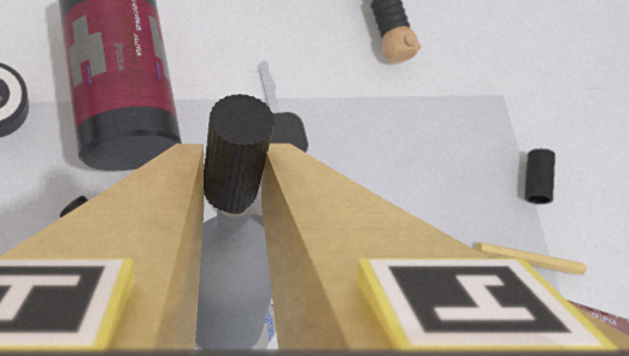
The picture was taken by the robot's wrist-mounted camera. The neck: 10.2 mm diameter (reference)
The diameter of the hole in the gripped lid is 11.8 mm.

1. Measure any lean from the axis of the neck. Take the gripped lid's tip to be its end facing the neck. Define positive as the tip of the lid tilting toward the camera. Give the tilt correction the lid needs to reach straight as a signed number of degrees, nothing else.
-6

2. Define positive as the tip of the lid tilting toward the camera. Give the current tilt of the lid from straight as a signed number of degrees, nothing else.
6

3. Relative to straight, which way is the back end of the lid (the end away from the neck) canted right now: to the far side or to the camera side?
Far side

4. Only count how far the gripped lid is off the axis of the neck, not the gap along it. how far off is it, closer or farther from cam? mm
closer, 1.4 mm

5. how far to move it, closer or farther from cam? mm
farther, 1.4 mm

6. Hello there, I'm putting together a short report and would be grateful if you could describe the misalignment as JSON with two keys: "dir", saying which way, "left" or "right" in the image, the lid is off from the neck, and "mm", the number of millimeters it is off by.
{"dir": "left", "mm": 1.5}

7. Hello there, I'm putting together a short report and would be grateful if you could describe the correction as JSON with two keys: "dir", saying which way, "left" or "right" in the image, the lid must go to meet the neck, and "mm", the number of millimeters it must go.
{"dir": "right", "mm": 1.5}

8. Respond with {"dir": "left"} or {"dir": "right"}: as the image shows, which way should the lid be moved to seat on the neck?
{"dir": "right"}

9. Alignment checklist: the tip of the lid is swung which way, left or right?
left

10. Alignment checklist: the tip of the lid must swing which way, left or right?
right
